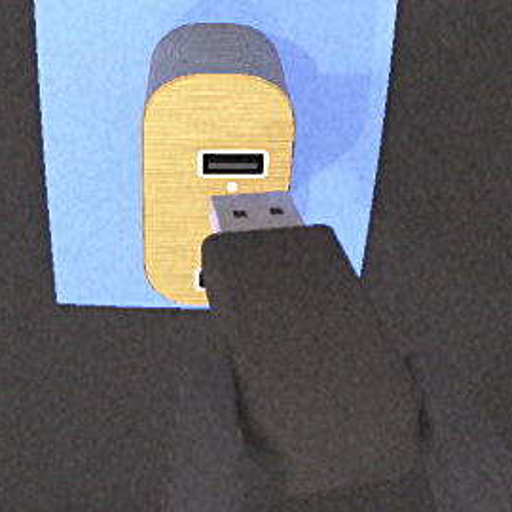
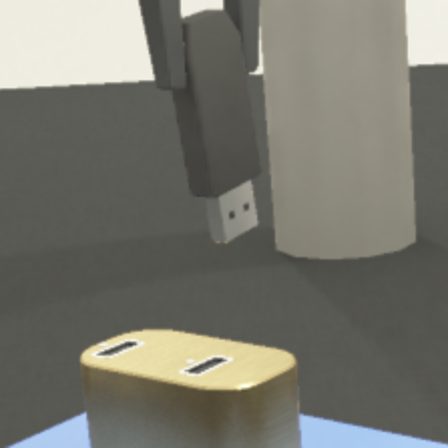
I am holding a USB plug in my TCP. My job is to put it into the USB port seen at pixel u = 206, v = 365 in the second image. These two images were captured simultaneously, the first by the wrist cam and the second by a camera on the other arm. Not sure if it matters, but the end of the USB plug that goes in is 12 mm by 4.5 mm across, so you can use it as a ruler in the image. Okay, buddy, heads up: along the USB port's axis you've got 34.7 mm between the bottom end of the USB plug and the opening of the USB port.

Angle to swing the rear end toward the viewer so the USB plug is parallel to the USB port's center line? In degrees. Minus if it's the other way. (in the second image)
-7
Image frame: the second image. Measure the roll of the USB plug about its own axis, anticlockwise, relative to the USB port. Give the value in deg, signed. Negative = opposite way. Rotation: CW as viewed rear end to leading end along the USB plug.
0
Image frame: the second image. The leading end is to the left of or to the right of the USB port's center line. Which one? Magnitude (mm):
9 mm right
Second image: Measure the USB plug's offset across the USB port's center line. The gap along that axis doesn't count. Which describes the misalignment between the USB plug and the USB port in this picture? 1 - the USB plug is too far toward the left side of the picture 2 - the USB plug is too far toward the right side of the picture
2
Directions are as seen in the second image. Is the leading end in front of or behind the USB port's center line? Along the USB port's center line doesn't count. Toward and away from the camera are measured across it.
In front
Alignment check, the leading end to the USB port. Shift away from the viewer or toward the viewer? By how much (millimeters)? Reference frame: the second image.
9 mm away
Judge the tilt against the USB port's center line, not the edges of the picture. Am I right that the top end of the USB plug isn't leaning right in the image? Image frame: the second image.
Yes
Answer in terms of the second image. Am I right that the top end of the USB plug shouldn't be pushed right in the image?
No
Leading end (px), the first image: (249, 204)
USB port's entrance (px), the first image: (233, 163)
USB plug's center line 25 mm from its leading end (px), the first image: (290, 310)
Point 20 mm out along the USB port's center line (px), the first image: (238, 220)
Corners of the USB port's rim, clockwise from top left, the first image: (202, 152), (264, 153), (263, 174), (201, 174)
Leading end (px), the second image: (235, 233)
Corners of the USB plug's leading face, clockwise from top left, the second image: (211, 241), (243, 222), (258, 224), (226, 243)
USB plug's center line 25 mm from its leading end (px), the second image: (217, 129)
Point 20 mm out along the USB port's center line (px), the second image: (199, 287)
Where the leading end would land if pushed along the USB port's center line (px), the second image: (246, 373)
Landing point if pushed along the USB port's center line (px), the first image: (237, 105)
